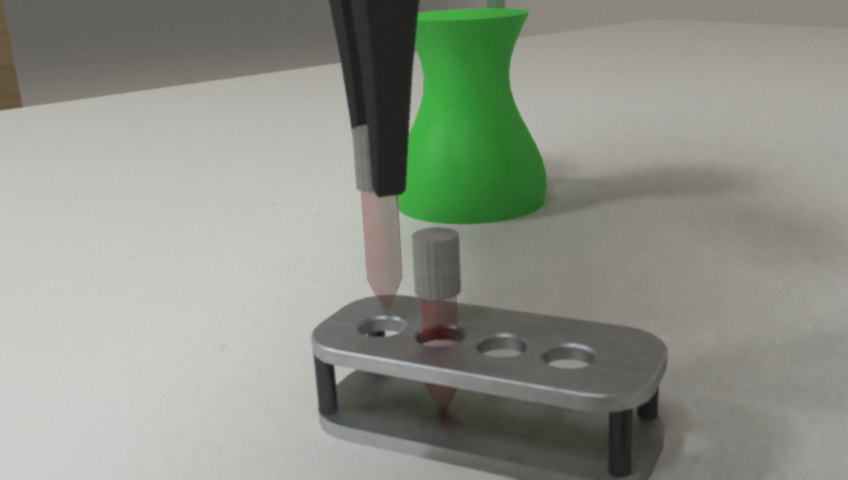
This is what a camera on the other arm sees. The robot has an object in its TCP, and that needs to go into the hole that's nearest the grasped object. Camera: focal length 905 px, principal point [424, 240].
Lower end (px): [386, 306]
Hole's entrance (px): [381, 326]
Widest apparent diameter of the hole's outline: 47 px
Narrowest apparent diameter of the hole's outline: 19 px
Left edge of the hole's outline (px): [358, 327]
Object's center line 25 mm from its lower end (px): [380, 214]
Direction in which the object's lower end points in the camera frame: [0.04, 0.95, 0.32]
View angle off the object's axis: 67°
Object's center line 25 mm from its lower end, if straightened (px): [380, 213]
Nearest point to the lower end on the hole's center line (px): [380, 313]
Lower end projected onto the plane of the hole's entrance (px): [387, 319]
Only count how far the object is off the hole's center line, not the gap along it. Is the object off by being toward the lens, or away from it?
Away from the lens, 4.1 mm.
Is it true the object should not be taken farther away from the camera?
Yes
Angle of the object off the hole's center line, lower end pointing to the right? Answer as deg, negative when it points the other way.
0
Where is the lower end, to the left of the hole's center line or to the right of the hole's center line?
Right
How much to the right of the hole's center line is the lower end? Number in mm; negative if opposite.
1.6
